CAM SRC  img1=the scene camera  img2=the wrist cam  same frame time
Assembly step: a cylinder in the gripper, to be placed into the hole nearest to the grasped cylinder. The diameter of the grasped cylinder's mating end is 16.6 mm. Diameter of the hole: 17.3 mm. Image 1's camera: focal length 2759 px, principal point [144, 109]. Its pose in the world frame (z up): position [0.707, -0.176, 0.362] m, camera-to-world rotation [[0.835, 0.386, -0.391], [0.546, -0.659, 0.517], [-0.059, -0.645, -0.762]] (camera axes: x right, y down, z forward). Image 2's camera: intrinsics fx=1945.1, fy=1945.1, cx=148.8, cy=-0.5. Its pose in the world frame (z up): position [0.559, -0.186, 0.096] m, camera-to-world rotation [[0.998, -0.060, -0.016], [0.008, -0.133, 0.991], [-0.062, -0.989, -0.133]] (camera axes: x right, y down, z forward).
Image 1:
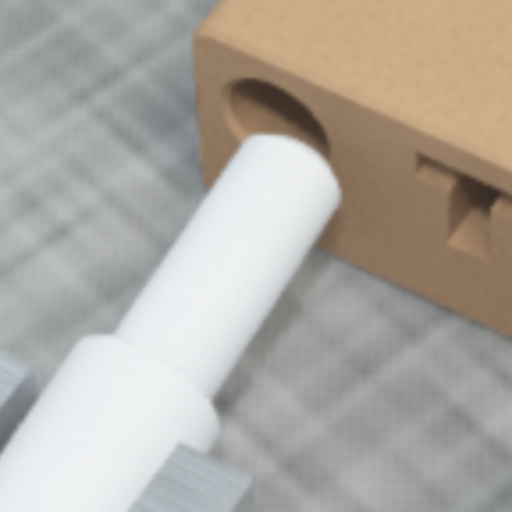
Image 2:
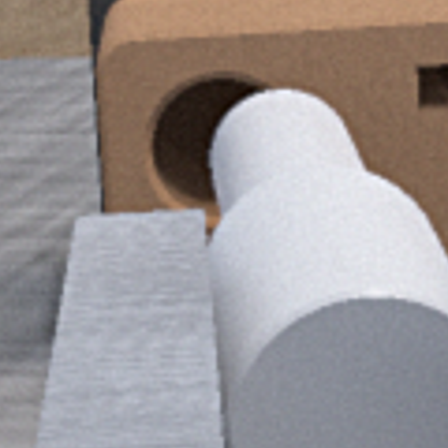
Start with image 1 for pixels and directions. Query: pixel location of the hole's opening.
[274, 126]
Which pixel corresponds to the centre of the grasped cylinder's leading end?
[297, 164]
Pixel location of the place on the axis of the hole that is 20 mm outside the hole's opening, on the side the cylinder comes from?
[203, 217]
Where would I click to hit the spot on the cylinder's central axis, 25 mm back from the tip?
[212, 292]
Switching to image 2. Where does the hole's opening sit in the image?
[222, 149]
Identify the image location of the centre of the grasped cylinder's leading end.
[279, 153]
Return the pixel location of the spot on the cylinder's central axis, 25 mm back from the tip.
[302, 221]
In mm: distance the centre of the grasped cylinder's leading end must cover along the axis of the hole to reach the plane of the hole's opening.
5 mm
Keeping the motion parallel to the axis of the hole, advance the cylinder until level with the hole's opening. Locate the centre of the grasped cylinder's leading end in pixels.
[277, 145]
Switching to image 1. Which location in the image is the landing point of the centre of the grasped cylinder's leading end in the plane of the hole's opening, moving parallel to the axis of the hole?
[313, 143]
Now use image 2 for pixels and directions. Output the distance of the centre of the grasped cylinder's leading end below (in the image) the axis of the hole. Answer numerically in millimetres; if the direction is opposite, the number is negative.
-1
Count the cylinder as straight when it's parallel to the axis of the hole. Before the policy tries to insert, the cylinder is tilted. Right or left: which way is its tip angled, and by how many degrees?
Left, 2 degrees
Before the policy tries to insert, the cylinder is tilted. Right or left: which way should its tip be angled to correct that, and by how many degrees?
Right, 2 degrees
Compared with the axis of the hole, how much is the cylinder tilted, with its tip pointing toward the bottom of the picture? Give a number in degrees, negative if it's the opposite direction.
-5
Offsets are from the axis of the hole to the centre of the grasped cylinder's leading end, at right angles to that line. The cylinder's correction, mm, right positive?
-7 mm
